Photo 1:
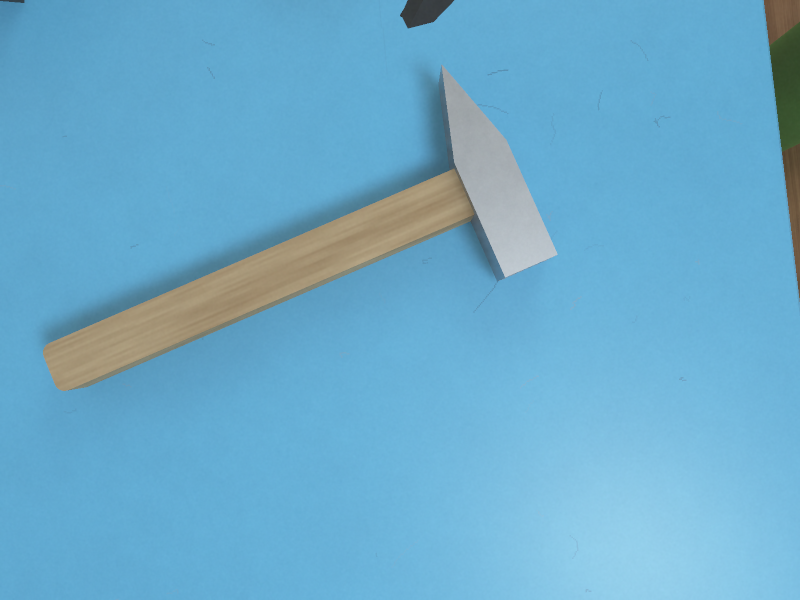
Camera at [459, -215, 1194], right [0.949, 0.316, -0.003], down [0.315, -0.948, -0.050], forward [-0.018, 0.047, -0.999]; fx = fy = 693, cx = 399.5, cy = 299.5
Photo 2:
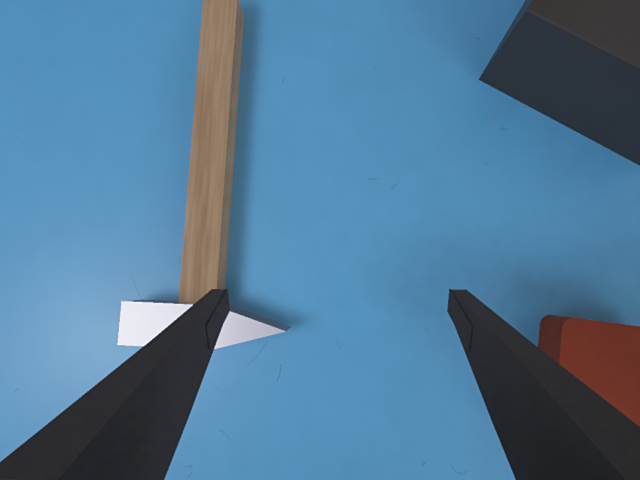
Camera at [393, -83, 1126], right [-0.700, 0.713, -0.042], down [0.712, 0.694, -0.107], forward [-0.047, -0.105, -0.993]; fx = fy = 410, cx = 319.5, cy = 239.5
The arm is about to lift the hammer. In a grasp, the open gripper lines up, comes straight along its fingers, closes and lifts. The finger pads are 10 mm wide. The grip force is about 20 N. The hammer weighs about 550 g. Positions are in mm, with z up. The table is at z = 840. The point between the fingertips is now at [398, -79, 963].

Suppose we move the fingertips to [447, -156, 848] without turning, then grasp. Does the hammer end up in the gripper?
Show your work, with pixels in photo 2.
Open fingertips: [144, 266] and [268, 266]
Their height above the table: 8 mm
Way in: clear.
The fingers overlap it by 17 mm from their tips.
Width at the pads: 24 mm
Once gripped, the pads press on it head-on.
Weight: about 550 g
Center of mass: [195, 301]
The pads can hold that.
Answer: Yes

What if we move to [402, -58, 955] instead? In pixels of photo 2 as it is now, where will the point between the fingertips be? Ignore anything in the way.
[366, 343]

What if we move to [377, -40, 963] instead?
[447, 333]
